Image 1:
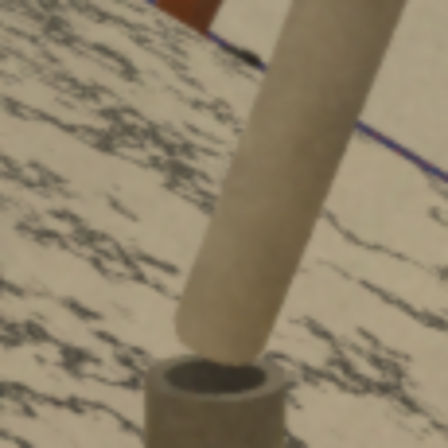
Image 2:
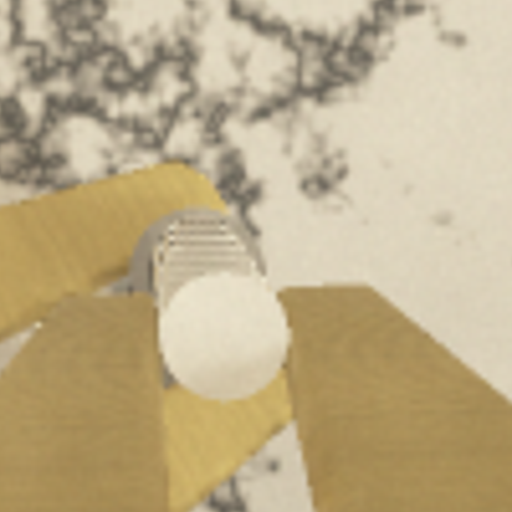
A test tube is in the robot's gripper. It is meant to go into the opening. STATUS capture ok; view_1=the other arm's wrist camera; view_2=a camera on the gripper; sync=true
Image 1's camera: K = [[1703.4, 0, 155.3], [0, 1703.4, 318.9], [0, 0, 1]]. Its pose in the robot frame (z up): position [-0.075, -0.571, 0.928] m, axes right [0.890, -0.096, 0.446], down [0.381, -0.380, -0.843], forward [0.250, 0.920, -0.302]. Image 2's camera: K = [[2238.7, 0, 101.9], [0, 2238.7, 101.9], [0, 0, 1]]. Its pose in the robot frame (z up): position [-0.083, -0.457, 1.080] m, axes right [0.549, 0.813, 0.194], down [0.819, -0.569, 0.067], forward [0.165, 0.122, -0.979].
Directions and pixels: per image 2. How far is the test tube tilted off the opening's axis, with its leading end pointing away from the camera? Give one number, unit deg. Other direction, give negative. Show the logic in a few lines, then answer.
Leading end at (199, 262)
50 mm back along its center line: (220, 326)
If it were straight, that would be at (221, 66)
The difference has a component of 243.5 px nearer to the camera
At about 13.74 px/mm, that's 243.5 / 13.74 = 17.7 mm
Its tail end leans asin(17.7 / 50) = 21° that way, so its leading end points further from the camera
=> 21
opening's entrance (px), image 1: (215, 376)
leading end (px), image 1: (216, 340)
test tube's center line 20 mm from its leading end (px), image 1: (294, 141)
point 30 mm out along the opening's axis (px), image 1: (219, 38)
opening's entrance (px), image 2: (197, 272)
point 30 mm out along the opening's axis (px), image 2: (209, 171)
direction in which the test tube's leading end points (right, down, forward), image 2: [0.01, -0.02, 1.00]
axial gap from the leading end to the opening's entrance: 3.4 mm
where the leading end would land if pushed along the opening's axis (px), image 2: (197, 272)
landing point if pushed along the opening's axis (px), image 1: (215, 376)

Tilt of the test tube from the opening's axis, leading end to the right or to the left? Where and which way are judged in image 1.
left

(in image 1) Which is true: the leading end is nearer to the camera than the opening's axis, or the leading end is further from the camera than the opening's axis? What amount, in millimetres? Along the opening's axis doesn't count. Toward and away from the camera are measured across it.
0.0 mm
